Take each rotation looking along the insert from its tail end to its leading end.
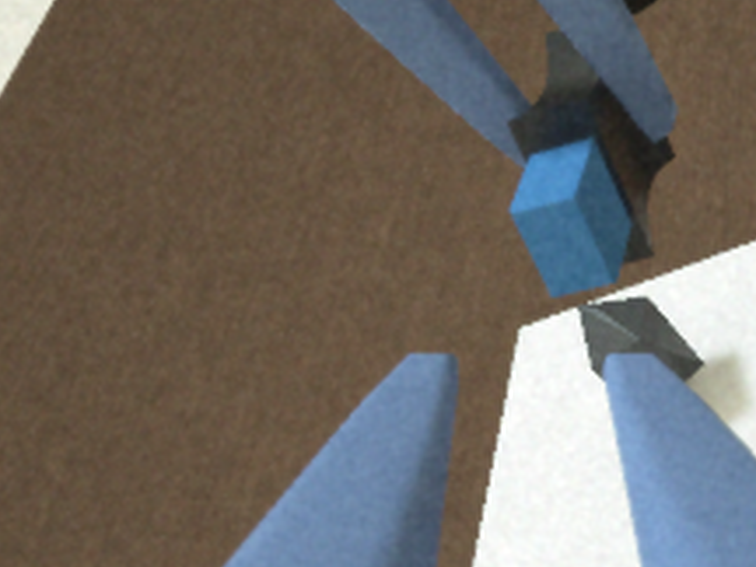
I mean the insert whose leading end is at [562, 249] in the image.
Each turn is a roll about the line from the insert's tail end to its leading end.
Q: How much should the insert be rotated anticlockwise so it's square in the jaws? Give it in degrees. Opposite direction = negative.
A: -15

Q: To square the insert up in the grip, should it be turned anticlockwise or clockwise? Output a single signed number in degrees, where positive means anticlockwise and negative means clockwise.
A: -15
